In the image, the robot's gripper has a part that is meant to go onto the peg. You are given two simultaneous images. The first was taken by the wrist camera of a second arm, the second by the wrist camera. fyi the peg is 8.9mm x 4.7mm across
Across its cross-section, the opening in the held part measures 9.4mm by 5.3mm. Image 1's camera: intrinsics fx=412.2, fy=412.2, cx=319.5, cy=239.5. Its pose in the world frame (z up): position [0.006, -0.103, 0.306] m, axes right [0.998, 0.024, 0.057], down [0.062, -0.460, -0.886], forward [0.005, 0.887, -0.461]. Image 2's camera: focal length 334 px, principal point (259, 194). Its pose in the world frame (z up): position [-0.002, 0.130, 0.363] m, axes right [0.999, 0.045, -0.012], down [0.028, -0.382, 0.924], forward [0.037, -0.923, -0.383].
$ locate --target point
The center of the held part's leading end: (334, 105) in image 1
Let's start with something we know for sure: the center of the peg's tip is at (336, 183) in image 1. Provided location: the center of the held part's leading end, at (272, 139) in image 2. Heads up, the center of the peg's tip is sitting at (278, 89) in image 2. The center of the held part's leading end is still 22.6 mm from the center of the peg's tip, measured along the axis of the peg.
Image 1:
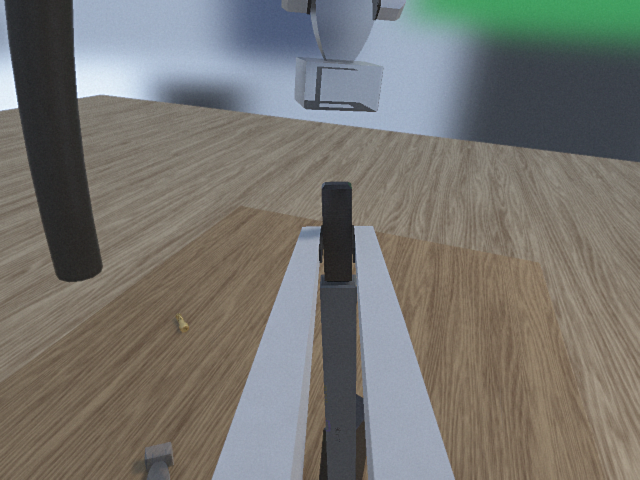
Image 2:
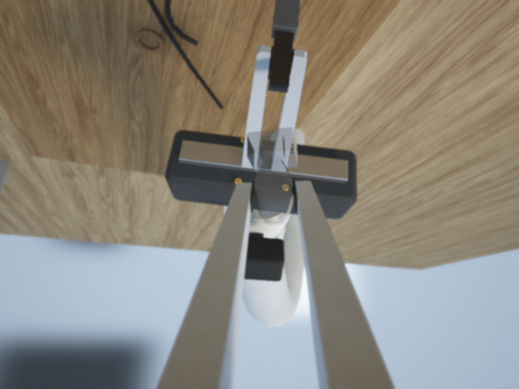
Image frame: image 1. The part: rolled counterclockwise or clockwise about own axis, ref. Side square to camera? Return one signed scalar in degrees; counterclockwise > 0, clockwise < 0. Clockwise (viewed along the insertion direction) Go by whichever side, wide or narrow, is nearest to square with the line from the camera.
16
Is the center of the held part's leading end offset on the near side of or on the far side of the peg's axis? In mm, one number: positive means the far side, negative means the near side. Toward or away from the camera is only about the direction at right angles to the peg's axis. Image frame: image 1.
-4.4
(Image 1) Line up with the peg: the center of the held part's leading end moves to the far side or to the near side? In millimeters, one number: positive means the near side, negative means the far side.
-4.4
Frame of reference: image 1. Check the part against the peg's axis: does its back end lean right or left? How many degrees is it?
6° right
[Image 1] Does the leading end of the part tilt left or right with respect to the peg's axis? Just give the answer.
Left
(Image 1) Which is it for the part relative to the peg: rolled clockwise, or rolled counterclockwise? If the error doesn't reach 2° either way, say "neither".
Counterclockwise
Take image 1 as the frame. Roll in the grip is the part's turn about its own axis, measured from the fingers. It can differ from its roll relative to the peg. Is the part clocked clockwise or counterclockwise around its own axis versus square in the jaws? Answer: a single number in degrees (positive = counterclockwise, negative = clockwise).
9
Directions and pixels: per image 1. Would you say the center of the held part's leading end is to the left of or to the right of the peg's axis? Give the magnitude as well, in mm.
0.2 mm left
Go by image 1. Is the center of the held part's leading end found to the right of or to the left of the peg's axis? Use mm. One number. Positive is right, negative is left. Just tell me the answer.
-0.2
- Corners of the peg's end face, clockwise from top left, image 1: (325, 181), (348, 181), (348, 184), (324, 184)
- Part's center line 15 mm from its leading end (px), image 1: (340, 41)
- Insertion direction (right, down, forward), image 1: [0.04, 0.89, 0.46]
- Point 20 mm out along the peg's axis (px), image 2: (274, 128)
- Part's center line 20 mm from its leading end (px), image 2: (273, 182)
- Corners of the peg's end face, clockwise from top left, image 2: (270, 86), (286, 88), (285, 92), (270, 90)
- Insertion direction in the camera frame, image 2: [0.10, -0.92, 0.39]
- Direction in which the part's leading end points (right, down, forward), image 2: [-0.01, -0.92, 0.39]
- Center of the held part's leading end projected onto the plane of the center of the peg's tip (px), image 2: (276, 96)
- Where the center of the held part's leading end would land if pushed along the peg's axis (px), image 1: (336, 188)
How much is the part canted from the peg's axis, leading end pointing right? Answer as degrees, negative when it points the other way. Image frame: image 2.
-6
